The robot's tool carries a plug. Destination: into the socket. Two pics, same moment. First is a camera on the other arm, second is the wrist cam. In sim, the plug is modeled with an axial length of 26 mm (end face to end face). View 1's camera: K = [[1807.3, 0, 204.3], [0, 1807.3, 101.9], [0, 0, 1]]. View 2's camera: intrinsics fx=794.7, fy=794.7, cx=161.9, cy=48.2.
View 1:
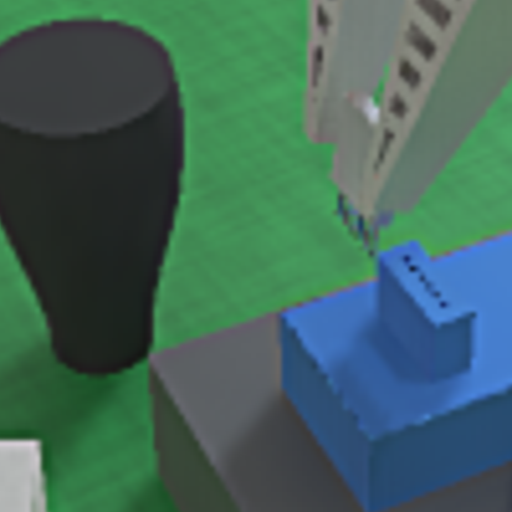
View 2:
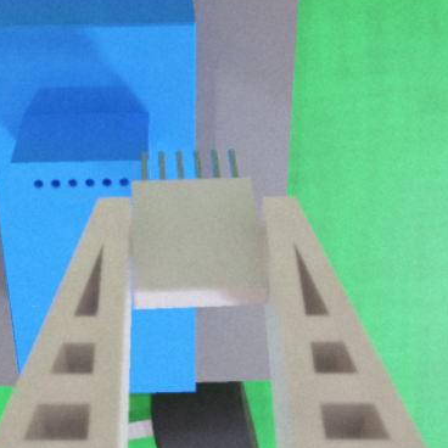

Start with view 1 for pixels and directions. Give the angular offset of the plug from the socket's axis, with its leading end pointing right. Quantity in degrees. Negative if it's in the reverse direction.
-7
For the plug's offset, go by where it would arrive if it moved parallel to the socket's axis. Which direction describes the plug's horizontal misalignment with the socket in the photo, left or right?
Left
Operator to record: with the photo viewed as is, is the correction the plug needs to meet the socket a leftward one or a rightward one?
Rightward
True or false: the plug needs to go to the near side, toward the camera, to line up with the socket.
True
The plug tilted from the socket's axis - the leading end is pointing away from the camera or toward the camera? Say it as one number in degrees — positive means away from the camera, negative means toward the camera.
-5
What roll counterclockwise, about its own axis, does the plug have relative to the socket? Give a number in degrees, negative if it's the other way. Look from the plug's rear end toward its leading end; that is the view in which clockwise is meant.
0
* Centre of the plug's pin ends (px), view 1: [355, 235]
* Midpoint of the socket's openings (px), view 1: [425, 281]
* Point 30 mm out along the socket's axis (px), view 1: [430, 144]
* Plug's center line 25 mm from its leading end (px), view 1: [374, 116]
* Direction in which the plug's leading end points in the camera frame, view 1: [-0.09, 0.85, 0.53]
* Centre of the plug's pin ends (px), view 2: [187, 152]
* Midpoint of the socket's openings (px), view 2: [81, 183]
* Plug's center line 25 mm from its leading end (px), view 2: [201, 294]
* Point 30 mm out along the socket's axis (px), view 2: [60, 338]
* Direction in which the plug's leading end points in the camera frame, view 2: [-0.04, -0.57, 0.82]
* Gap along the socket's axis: 0 mm
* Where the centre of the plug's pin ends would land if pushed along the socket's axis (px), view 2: [187, 151]
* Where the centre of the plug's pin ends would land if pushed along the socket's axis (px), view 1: [355, 236]
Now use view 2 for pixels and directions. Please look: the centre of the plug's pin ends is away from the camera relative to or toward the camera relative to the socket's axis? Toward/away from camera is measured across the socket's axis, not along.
Toward
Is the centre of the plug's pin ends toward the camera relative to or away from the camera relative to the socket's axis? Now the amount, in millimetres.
Toward, 6 mm
